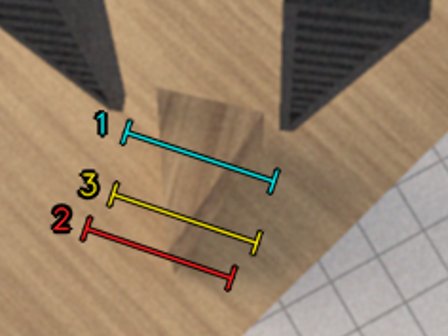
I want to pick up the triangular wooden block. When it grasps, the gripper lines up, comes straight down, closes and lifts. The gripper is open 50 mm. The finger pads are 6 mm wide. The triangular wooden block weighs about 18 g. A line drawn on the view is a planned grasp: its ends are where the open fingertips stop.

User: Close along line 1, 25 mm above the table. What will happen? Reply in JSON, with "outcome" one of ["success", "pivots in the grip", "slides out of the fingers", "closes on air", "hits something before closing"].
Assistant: {"outcome": "success"}
